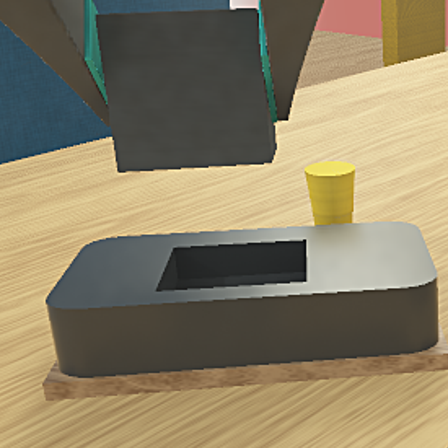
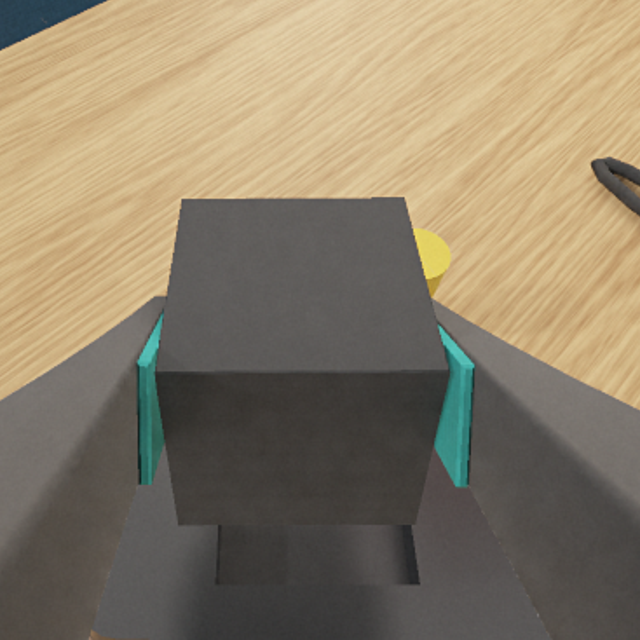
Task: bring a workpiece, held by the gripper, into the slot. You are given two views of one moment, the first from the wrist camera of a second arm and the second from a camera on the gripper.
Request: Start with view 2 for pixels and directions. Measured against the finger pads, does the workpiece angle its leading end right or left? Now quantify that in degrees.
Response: right, 1°
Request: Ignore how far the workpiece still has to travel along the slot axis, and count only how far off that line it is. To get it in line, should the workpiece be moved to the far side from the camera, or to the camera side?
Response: To the far side from the camera, 4.3 mm.
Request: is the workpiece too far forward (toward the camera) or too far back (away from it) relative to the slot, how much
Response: too far forward, 4.3 mm
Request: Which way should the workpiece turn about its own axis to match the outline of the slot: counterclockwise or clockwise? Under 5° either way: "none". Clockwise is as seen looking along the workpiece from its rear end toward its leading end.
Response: none
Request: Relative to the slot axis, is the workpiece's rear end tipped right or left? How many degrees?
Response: left, 1°
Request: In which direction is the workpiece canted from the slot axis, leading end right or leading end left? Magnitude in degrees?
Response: right, 1°
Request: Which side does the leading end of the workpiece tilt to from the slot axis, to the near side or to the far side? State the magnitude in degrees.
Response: near side, 6°
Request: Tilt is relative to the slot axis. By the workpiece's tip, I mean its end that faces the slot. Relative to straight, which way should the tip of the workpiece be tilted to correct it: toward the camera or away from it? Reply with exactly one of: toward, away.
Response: away
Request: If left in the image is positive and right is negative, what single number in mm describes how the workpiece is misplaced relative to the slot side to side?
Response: +5.2 mm
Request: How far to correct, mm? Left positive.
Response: -5.2 mm
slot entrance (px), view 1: (236, 263)
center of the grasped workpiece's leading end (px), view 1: (203, 160)
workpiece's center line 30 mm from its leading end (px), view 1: (190, 51)
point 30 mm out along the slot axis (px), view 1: (225, 166)
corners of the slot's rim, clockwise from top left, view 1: (173, 247), (306, 239), (307, 281), (155, 291)
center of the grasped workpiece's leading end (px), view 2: (293, 426)
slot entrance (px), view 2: (312, 486)
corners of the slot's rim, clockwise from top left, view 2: (224, 404), (393, 405), (420, 585), (215, 584)
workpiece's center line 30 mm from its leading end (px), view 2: (295, 316)
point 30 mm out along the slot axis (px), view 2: (320, 416)
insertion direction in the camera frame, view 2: [0.00, 0.72, 0.69]
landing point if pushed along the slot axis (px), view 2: (288, 502)
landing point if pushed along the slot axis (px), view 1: (216, 268)
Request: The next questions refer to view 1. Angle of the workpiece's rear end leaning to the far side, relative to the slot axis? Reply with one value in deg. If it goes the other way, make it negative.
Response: +6
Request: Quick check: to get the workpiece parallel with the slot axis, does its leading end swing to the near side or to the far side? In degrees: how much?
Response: far side, 6°
